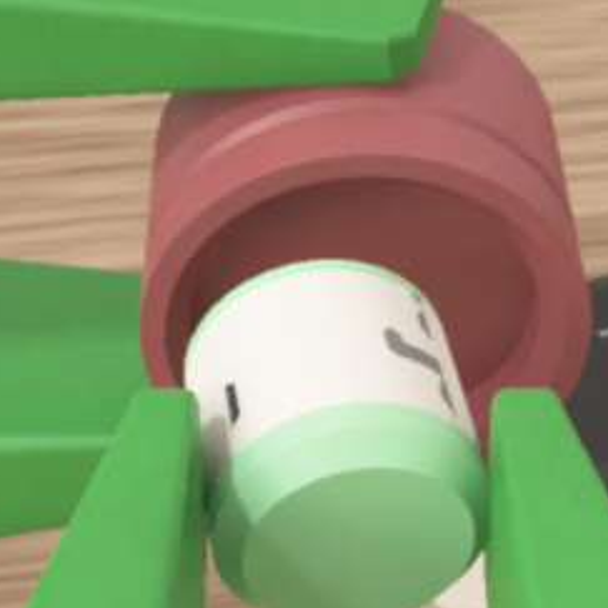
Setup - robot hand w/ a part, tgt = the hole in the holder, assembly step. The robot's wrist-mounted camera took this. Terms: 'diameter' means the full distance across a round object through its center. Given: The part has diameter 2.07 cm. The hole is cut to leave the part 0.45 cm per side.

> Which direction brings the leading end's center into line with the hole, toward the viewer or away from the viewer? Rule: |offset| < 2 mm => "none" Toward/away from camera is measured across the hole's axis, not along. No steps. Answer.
away
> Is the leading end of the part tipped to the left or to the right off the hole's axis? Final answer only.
left
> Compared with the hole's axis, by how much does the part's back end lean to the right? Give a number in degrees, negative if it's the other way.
8
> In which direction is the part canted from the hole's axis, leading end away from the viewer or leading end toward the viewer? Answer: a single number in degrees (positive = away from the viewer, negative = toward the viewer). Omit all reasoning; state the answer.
-1
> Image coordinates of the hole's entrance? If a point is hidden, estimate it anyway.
(365,338)
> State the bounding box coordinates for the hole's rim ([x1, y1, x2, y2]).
[188, 197, 542, 463]
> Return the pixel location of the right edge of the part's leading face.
(413,332)
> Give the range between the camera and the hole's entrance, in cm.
15.7 cm
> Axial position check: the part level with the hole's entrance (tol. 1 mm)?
no
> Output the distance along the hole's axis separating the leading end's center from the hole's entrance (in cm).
0.61 cm
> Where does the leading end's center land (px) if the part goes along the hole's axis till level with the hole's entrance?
(310,297)
